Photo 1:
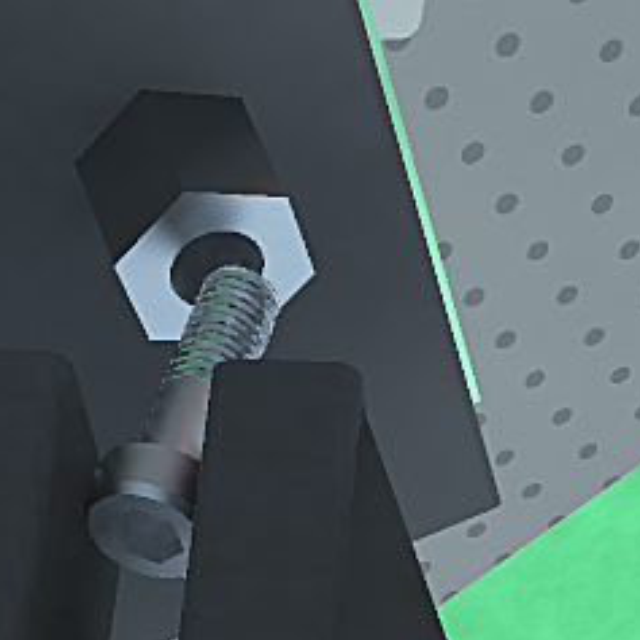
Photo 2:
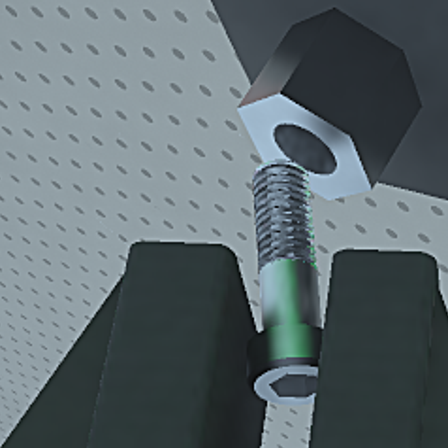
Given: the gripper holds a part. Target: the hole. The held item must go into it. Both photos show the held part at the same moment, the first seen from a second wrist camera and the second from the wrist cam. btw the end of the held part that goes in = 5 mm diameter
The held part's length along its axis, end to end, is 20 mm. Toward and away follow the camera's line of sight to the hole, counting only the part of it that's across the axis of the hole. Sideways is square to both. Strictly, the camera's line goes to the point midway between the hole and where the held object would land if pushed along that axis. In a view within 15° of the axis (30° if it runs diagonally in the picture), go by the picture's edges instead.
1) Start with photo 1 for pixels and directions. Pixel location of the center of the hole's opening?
x=217, y=270
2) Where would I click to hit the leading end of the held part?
x=242, y=295
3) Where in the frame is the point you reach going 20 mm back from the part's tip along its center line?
x=148, y=532
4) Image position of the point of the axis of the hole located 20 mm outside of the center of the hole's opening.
x=313, y=497
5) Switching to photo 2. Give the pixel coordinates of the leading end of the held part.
x=280, y=176
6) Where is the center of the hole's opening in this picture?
x=305, y=149
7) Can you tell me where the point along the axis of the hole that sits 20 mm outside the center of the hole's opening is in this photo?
x=190, y=331
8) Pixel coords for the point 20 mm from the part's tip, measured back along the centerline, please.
x=296, y=382
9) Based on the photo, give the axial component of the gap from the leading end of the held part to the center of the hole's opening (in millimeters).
3.1 mm
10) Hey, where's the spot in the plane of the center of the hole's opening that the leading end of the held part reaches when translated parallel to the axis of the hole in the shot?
x=297, y=149
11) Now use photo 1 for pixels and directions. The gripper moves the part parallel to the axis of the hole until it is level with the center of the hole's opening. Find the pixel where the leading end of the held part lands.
x=228, y=262
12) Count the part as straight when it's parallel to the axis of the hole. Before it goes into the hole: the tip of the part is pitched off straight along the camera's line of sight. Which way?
Away from the lens
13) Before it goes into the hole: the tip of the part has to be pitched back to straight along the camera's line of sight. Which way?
Toward the lens
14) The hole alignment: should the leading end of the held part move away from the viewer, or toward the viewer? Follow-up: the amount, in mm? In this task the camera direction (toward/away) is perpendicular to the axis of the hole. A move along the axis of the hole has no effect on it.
Away, 0.2 mm
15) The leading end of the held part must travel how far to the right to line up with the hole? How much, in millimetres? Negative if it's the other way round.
-0.8
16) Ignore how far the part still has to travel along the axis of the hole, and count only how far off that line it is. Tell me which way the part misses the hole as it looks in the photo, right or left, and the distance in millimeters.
Right, 0.8 millimeters
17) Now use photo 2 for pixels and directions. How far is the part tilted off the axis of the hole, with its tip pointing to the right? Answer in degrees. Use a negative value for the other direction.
-28
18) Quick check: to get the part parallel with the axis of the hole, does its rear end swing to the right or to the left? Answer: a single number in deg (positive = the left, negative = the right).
28
